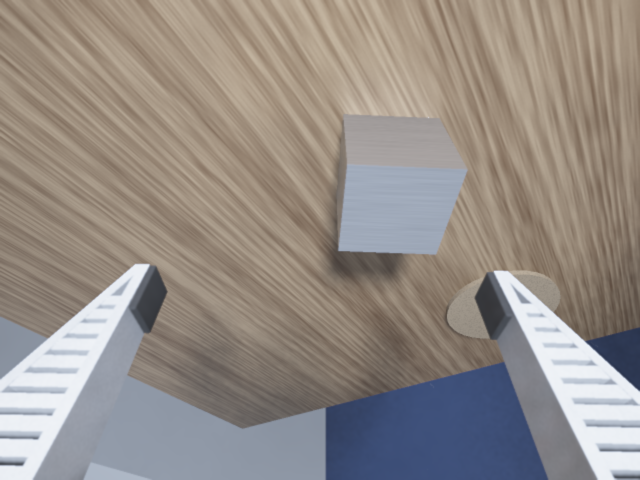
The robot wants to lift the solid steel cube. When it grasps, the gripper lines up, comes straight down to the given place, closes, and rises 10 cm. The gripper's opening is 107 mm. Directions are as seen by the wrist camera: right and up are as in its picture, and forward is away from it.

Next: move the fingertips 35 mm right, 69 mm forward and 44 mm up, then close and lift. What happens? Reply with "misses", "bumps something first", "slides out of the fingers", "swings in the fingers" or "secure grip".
secure grip
